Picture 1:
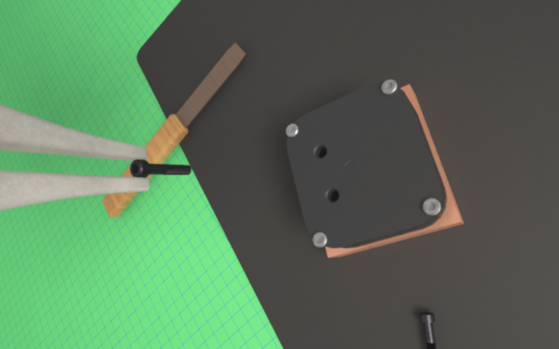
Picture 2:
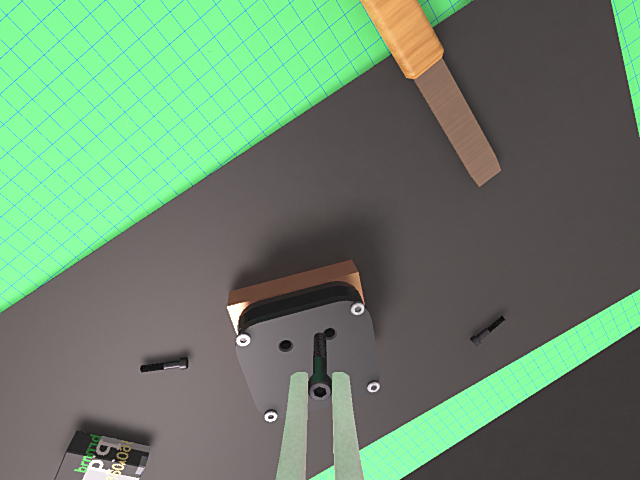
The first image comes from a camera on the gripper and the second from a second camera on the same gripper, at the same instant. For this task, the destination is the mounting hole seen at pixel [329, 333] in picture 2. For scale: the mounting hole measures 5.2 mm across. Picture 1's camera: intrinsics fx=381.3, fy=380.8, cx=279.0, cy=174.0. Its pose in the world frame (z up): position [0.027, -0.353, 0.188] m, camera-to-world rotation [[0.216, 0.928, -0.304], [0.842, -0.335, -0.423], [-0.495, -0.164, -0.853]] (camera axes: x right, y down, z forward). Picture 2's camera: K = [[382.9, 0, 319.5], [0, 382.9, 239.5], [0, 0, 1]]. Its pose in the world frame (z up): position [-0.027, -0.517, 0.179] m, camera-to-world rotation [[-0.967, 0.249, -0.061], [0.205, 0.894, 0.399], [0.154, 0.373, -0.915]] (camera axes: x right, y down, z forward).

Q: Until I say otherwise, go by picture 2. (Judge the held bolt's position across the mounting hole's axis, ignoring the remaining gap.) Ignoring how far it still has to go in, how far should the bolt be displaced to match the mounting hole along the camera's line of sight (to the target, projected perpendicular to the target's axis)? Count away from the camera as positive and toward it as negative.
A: +36.4 mm
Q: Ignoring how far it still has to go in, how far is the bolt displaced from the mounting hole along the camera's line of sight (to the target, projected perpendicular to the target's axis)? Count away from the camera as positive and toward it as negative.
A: -36.4 mm
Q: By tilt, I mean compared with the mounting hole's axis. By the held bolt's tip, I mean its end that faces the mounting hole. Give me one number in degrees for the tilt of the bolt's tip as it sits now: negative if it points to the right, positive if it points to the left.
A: -8°
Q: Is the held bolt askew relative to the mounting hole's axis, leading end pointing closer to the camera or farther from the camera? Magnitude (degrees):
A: farther, 4 degrees
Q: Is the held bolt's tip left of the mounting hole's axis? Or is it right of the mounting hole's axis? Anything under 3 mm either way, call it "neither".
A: left
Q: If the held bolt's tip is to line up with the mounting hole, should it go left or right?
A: right
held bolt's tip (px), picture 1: (187, 170)
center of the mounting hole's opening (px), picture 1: (320, 151)
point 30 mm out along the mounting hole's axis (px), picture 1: (288, 134)
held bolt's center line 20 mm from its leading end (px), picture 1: (144, 169)
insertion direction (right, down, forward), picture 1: [0.49, 0.16, 0.85]
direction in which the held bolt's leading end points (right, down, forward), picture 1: [0.52, 0.01, 0.85]
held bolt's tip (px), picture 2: (320, 337)
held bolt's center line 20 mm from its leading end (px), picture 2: (320, 381)
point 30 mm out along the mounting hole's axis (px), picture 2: (343, 379)
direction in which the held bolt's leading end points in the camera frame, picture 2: [0.00, -0.34, 0.94]
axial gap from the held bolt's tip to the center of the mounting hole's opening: 48.1 mm
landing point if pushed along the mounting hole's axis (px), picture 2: (302, 268)
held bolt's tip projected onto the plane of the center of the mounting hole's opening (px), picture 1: (256, 187)
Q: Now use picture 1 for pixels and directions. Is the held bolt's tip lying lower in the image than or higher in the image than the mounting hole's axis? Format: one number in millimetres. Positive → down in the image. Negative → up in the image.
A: +25.9
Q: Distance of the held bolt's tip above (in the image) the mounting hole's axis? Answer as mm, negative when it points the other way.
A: -25.9
